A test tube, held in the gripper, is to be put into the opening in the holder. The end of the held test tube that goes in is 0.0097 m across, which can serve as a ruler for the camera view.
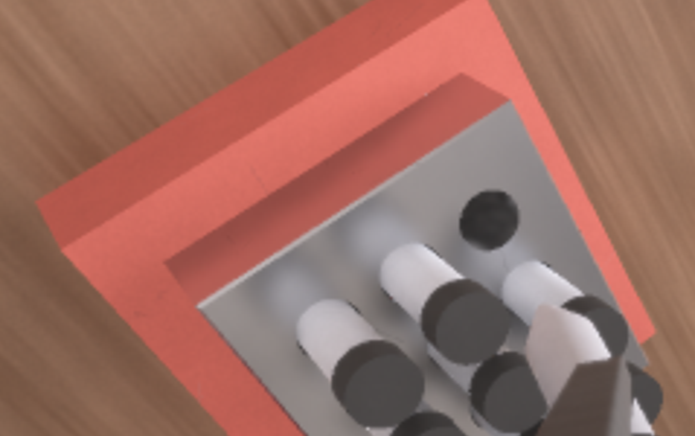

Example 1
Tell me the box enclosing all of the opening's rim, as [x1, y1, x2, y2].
[459, 189, 519, 251]
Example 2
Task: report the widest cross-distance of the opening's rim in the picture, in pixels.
64 px
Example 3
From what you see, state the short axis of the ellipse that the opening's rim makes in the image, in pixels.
56 px
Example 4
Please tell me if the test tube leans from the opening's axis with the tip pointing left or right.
Right
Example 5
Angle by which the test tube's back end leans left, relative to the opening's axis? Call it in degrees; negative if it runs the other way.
13
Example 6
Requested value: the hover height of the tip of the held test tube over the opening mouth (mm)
38.9 mm
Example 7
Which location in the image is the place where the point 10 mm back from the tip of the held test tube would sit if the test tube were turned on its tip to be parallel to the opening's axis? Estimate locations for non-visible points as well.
(579,338)
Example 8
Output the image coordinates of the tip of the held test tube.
(544,310)
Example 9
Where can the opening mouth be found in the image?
(489,220)
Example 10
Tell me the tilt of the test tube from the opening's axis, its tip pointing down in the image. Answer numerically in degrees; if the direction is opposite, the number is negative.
-6
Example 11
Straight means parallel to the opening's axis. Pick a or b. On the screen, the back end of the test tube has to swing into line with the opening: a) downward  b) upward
b
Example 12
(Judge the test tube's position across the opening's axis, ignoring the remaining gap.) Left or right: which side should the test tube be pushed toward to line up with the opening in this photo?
right
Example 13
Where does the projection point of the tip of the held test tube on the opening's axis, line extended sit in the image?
(607,306)
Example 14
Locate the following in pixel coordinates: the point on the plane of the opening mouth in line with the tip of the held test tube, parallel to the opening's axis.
(431,221)
